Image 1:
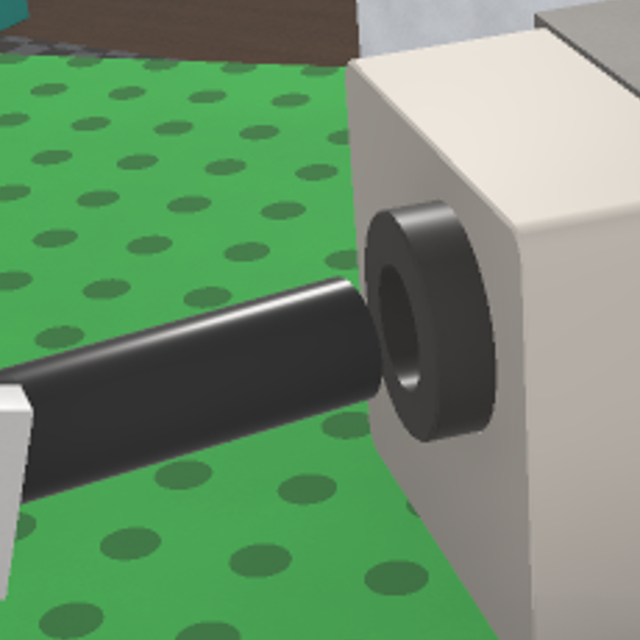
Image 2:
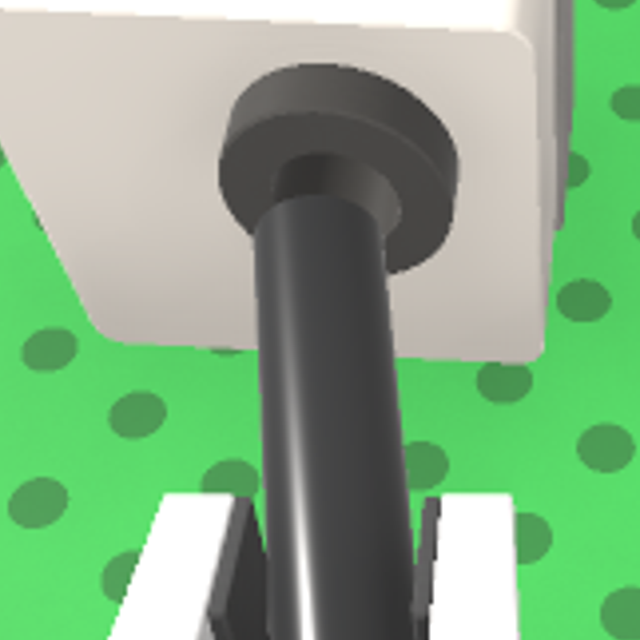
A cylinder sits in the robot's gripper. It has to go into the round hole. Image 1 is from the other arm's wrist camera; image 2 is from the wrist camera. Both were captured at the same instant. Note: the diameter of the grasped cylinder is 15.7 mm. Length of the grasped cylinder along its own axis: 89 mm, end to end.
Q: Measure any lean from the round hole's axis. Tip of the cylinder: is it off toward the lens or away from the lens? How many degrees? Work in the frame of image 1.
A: Away from the lens, 10.6°
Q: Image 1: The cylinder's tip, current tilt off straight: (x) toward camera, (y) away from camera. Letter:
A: y
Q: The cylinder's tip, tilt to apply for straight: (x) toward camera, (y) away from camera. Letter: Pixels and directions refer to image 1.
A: x
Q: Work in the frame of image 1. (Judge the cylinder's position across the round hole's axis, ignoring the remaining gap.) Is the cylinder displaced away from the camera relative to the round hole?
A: Yes
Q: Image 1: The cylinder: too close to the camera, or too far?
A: Too far
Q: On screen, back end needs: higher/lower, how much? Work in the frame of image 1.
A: Higher, 4.8°
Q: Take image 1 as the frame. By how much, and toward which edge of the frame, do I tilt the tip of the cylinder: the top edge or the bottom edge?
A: 4.8° toward the bottom edge
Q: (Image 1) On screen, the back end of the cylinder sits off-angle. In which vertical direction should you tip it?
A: Up
